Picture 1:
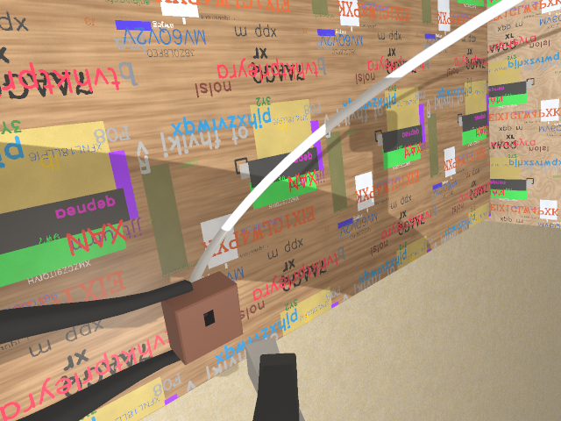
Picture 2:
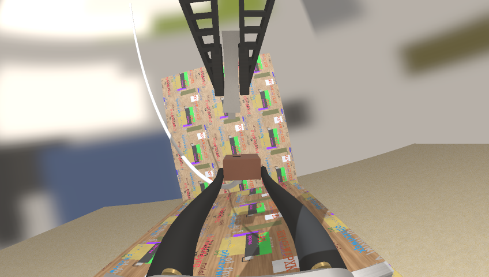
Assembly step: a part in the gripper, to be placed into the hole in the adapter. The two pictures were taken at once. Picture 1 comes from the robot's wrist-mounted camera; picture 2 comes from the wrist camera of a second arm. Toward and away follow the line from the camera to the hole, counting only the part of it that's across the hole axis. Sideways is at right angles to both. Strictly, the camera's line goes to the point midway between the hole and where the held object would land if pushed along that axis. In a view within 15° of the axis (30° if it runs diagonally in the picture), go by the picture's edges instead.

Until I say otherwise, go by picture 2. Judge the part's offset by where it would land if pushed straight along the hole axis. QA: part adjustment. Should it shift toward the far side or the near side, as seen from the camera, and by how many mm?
Near side, 3.9 mm
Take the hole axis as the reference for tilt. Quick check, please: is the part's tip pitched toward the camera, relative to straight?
No
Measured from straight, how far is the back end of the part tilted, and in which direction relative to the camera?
21°, toward the camera
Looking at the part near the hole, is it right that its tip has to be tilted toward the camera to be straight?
Yes
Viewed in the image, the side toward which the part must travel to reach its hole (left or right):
Right
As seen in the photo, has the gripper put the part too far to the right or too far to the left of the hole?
It has put it too far to the left.
